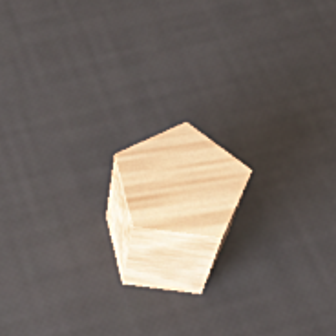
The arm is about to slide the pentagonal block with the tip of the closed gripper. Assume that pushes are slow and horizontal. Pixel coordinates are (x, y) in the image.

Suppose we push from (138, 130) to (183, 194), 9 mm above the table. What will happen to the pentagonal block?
It slides, and turns clockwise by about 40° (seen from above).
